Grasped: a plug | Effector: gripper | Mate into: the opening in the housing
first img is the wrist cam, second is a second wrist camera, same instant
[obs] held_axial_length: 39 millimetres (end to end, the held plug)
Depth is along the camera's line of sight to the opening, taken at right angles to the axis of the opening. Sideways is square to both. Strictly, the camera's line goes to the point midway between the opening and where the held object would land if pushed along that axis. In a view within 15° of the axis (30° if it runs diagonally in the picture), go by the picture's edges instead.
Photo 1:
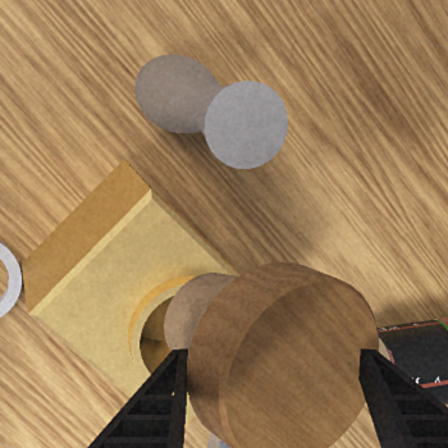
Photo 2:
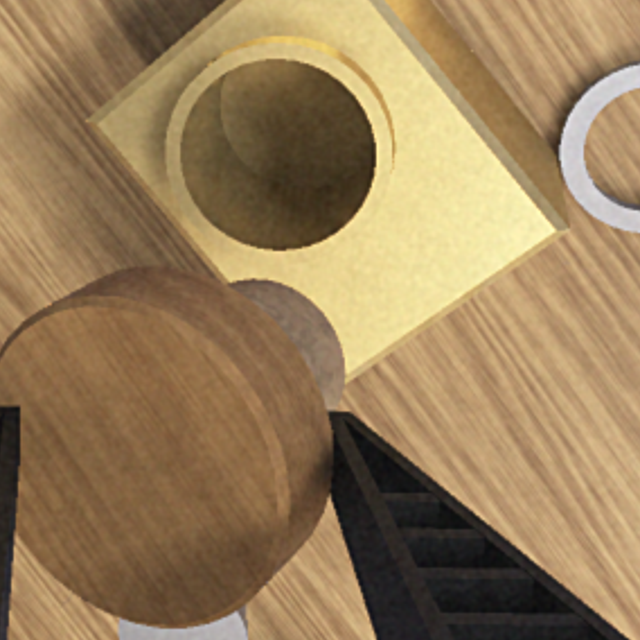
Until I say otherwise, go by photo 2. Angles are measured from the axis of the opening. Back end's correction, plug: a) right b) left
a
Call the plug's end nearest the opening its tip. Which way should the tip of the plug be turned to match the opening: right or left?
Left
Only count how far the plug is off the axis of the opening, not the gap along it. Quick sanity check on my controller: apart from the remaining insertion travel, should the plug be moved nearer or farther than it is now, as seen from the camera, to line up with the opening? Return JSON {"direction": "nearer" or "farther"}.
{"direction": "nearer"}
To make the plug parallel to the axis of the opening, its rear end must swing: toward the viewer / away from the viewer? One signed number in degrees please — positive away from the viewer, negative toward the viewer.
-6
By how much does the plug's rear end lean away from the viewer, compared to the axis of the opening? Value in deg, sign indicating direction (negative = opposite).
+6
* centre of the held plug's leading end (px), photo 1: (206, 319)
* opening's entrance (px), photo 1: (191, 340)
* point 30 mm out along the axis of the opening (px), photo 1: (218, 384)
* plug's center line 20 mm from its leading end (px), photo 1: (253, 345)
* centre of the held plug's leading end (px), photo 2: (266, 359)
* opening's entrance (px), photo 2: (276, 156)
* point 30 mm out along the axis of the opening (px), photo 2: (248, 209)
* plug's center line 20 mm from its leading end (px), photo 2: (198, 411)
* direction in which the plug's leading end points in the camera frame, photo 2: [0.54, -0.29, 0.79]
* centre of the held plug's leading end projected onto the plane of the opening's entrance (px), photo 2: (295, 281)
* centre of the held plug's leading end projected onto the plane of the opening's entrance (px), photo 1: (176, 276)
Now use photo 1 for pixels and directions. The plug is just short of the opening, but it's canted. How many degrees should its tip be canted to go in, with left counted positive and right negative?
-17°
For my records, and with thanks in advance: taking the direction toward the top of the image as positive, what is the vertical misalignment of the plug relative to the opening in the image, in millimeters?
+20 mm
